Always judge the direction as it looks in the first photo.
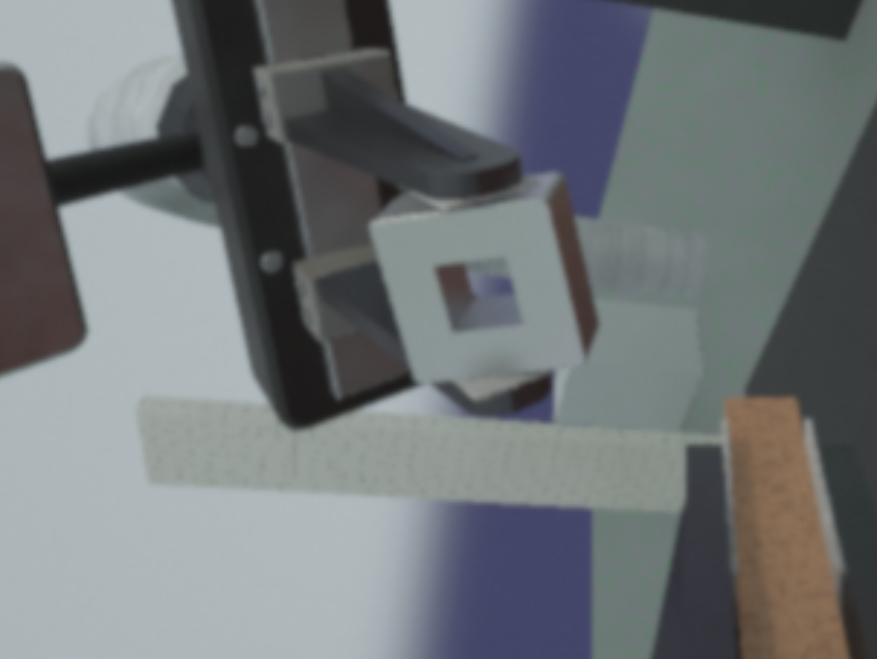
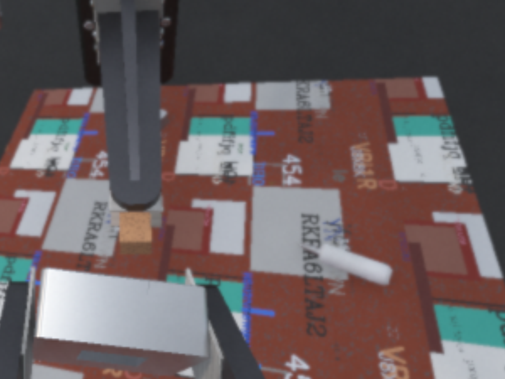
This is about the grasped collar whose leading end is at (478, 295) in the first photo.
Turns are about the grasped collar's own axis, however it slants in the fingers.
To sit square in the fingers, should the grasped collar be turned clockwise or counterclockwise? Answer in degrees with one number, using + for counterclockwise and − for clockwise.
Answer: -3.8
